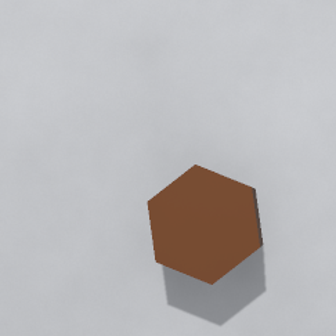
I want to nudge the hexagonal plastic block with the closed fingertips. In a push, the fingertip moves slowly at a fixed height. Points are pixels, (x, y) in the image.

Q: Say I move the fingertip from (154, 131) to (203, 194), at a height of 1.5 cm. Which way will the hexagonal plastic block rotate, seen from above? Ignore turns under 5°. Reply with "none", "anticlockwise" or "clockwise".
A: clockwise
